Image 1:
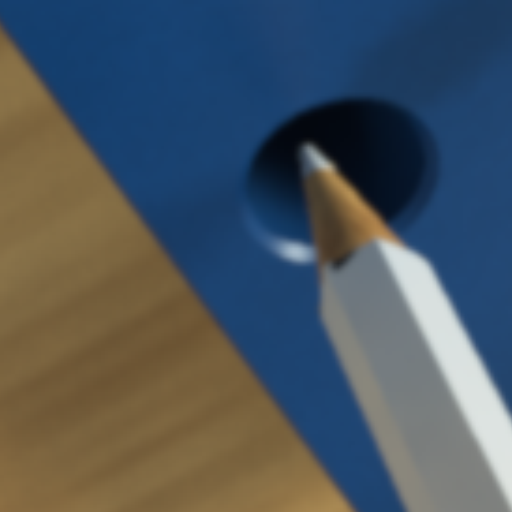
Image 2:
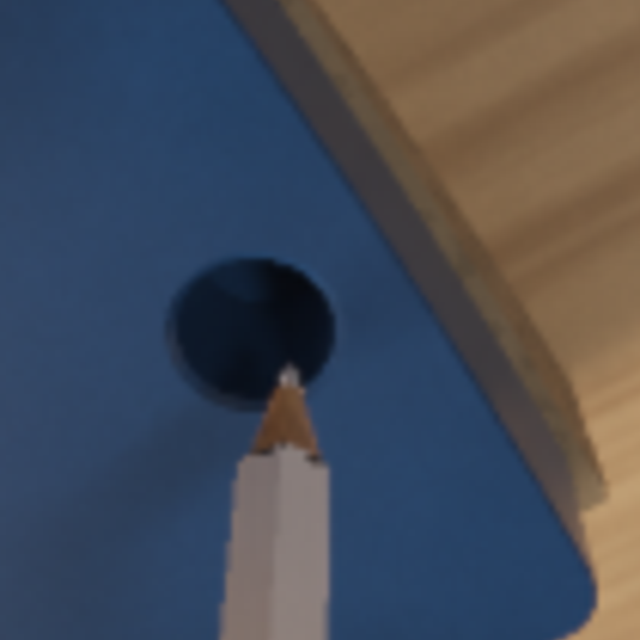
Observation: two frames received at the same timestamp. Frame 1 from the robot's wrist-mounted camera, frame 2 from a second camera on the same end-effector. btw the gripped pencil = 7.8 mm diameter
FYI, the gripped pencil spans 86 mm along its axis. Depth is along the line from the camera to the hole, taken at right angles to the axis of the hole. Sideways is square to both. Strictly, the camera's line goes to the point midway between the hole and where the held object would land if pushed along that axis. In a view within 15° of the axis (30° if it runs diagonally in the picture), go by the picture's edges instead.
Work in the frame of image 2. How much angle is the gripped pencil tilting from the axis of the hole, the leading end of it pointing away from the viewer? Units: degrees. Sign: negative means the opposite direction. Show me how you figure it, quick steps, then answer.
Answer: If it were straight, the gripped pencil would be seen about 28° from end-on
It's seen about 30° from end-on
Its back end leans 30 - 28 = 2° away from the viewer, so its leading end points toward the viewer
=> -2
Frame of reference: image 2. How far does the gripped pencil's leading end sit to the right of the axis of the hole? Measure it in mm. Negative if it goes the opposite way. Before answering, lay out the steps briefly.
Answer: Leading end at [289, 370], hole at [255, 334]
Gap along the axis ≈ 0.2 mm
Pushed straight in, it lands at [289, 369]
Its miss has a component of 37.0 px to the right
Scale that way ≈ 11.71 px/mm
Offset = 37.0 / 11.71 = 3.2 mm
=> 3.2
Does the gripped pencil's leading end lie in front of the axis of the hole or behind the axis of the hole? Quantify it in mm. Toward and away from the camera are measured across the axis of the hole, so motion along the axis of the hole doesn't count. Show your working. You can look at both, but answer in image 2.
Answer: Image 2: leading end at [289, 370], hole at [255, 334]
Image 1: leading end at [305, 149], hole at [338, 182]
Let g be the gap along the axis, d the offset away from image 2's camera, and s the offset to the right in image 2
s ≈ 3.2 mm
In image 2 it looks 2.7 mm out along the axis: 0.44 g + 0.9 d - 0.03 s = 2.7
In image 1 it looks -3.2 mm out along the axis: 0.64 g - 0.66 d - 0.39 s = -3.2
Solving: g = 0.1 mm, d = 3.1 mm
=> Behind, 3.1 mm
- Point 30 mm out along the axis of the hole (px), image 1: [462, 454]
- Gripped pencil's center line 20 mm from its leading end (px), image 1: [383, 309]
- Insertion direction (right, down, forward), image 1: [-0.06, -0.59, 0.81]
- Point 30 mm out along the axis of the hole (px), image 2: [235, 530]
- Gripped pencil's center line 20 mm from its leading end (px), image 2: [282, 504]
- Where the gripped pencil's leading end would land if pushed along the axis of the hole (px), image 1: [305, 148]
